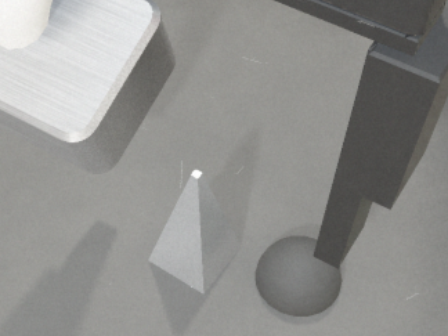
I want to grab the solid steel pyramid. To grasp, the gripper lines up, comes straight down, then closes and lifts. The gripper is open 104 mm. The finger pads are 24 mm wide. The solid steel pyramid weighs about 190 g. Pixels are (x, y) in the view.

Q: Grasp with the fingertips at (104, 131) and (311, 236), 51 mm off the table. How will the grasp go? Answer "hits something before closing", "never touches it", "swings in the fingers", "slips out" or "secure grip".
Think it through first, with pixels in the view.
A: Way in: clear.
The fingers overlap it by 12 mm from their tips.
Width at the pads: 7 mm
Once gripped, the pads press on it about 15° from head-on.
Weight: about 190 g
Center of mass: (195, 233), 0 mm horizontally from the middle of where it's gripped
The pads can hold that.
Answer: secure grip
